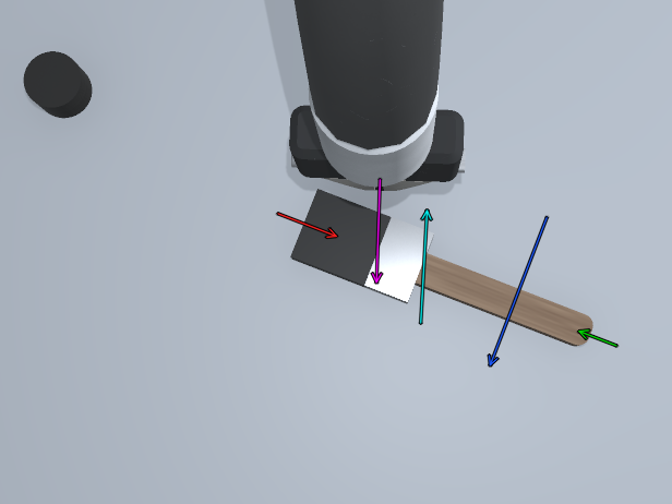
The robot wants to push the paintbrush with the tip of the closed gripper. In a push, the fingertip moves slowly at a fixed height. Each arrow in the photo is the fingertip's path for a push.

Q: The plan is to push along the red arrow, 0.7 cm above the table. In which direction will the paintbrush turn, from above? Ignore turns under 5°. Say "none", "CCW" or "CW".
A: none
